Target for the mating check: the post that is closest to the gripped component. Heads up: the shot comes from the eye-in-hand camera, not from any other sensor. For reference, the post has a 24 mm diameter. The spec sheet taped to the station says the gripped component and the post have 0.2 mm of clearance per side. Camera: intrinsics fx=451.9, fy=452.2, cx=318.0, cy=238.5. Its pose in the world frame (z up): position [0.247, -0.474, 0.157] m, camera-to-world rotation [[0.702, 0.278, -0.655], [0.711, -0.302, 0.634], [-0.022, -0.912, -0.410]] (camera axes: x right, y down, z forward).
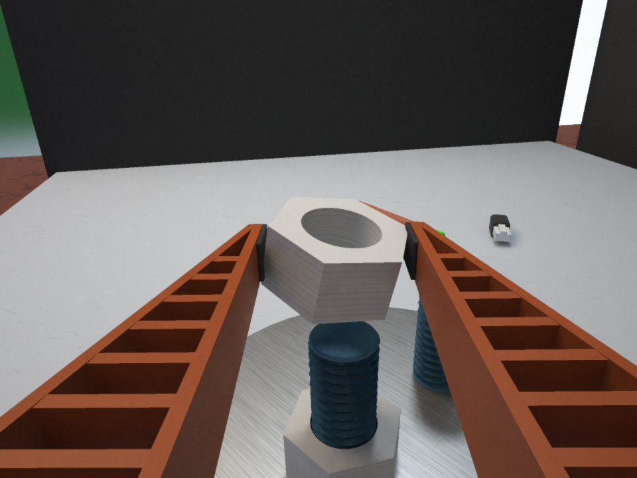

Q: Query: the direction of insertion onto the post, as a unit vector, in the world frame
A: [0.00, 0.00, -1.00]
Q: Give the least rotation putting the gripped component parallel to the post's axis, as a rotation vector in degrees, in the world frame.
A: [4, -11, 0]
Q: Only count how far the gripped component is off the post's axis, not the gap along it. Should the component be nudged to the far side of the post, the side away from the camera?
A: No
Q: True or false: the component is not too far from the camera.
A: False
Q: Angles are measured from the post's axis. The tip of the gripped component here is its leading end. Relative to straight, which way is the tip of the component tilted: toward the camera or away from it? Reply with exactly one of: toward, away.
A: away
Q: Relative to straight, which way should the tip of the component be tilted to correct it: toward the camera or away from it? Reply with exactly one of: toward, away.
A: toward
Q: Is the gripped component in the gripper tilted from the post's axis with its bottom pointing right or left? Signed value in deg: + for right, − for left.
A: -10.6
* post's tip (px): (343, 335)
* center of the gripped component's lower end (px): (329, 282)
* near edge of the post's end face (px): (344, 357)
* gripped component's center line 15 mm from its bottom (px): (338, 242)
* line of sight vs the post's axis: 53.7°
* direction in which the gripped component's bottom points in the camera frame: [-0.16, 0.86, 0.49]
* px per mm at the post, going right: 3.1
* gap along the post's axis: 18.1 mm
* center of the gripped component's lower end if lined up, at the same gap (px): (344, 288)
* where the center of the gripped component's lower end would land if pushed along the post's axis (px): (330, 329)
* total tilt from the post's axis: 11.7°
